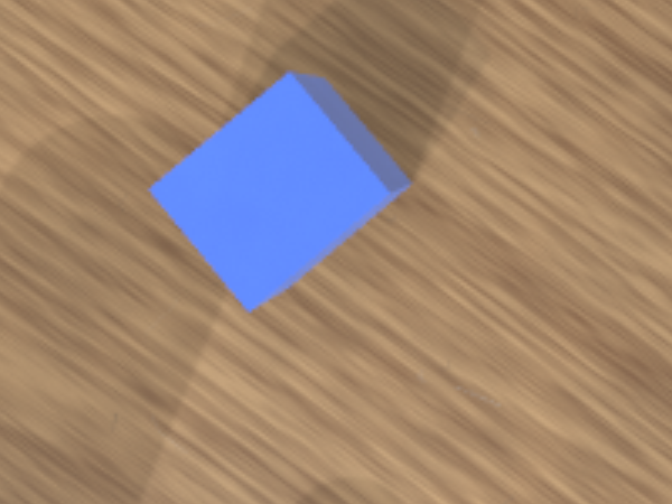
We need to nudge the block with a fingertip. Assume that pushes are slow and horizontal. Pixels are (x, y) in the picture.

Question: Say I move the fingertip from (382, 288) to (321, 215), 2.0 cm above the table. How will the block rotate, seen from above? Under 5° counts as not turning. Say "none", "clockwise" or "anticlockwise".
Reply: none
